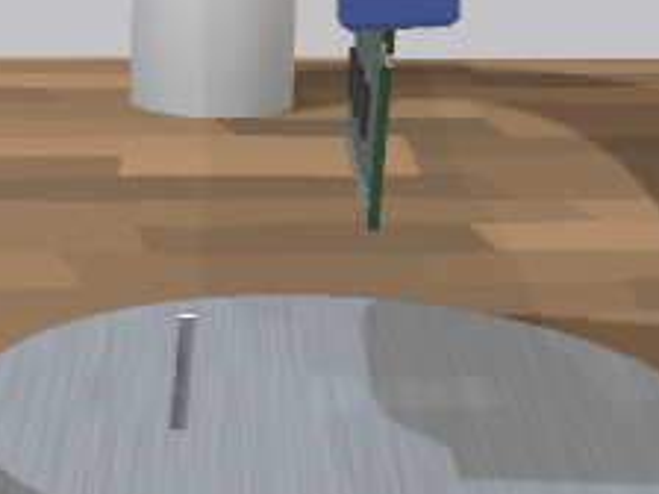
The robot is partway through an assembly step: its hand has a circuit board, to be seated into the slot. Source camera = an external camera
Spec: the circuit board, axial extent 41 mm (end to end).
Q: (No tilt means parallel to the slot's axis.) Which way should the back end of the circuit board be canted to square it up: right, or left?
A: It should be canted left.

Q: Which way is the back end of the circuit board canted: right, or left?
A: It's canted right.

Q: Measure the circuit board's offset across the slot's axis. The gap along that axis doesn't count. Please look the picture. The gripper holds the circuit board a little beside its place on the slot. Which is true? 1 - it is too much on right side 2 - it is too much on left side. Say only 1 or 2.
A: 1

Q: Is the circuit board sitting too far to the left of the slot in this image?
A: No

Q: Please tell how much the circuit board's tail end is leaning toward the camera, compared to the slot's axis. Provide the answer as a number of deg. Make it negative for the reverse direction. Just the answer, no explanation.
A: 0.0

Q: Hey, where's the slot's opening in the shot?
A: [183, 367]

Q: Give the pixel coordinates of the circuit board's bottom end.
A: [360, 185]

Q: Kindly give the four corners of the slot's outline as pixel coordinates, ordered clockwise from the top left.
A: [180, 315], [194, 316], [187, 429], [170, 428]

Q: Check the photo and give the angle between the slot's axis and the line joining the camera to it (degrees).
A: 71.1

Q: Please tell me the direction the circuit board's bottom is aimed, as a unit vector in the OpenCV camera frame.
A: [-0.06, 0.98, 0.16]

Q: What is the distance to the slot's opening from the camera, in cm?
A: 30.8 cm

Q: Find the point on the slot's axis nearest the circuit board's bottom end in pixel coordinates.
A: [188, 180]

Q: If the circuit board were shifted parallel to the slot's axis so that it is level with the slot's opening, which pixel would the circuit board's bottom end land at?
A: [353, 374]
